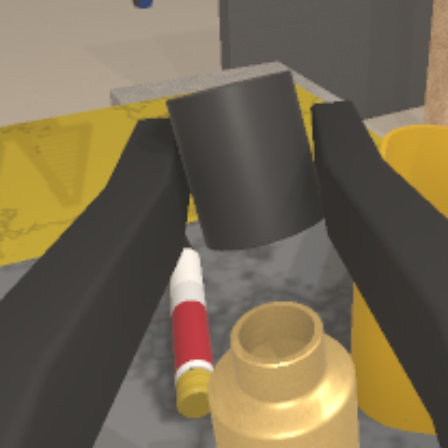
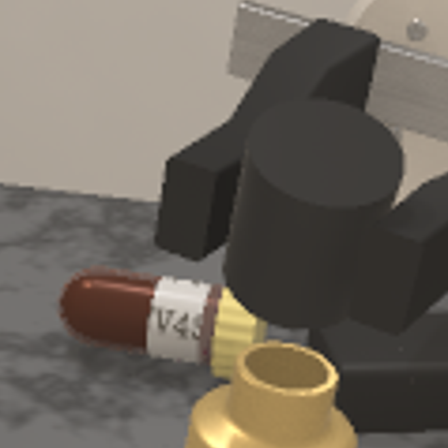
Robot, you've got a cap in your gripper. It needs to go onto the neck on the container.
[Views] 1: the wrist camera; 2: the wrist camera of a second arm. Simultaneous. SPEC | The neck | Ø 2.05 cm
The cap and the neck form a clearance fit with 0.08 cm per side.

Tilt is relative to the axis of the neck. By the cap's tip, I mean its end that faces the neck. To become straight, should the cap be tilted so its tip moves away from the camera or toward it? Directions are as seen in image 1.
It should be tilted so its tip moves away from the camera.
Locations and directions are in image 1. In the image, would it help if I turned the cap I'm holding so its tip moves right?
No
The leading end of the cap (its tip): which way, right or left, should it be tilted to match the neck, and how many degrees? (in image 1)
Left, 8°
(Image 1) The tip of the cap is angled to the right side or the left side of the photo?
It is angled to the right side.
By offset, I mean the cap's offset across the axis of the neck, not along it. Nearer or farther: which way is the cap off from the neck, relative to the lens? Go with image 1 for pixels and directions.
Farther
